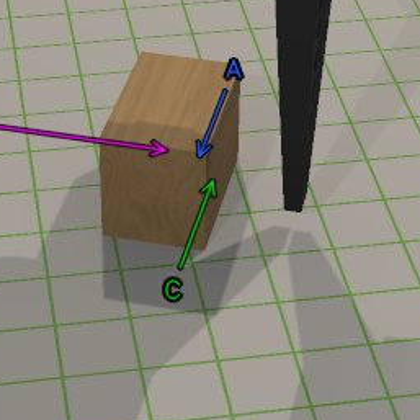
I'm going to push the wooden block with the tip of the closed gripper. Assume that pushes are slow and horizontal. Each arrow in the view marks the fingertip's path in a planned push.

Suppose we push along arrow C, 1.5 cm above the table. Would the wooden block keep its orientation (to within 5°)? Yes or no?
No
